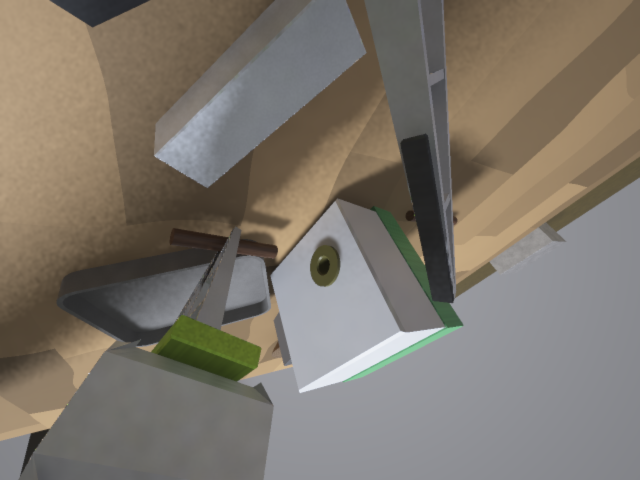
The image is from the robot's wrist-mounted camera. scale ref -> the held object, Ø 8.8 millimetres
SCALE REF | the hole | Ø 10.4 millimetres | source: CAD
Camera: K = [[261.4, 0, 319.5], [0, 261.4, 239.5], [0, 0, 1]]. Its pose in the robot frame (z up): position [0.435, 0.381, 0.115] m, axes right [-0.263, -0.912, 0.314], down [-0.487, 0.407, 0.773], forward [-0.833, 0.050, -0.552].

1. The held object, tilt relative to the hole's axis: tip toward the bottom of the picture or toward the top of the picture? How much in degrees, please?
0.5° down
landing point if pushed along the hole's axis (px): (297, 254)
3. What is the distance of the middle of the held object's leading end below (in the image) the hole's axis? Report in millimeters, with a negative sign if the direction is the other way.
-4.8
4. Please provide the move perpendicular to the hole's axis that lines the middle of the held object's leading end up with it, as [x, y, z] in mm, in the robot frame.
[11.3, -15.2, 22.0]
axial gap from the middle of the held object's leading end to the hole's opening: 18.8 mm
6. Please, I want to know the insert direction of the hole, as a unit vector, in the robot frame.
[-0.80, -0.60, 0.00]
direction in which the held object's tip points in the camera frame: [0.75, 0.16, 0.65]
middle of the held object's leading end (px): (274, 251)
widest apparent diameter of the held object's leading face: 13 px
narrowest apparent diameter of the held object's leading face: 7 px
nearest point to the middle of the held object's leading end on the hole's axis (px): (298, 262)
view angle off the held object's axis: 58.9°
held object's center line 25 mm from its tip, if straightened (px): (238, 246)
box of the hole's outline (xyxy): [317, 257, 328, 273]
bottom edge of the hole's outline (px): (321, 273)
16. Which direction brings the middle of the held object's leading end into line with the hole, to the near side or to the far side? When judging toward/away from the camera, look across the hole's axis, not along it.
near side
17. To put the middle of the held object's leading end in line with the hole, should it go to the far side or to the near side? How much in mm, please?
28.6 mm to the near side
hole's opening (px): (322, 265)
